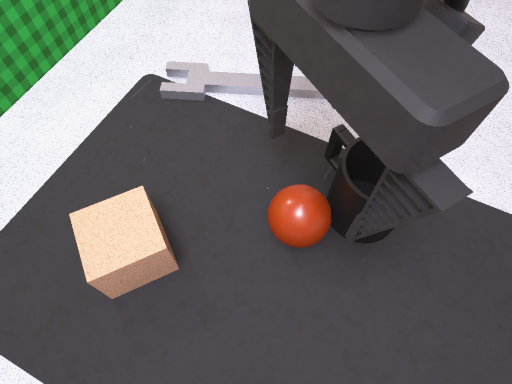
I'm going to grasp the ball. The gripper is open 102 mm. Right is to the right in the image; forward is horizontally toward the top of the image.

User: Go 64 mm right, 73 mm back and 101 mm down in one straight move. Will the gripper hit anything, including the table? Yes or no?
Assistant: Yes
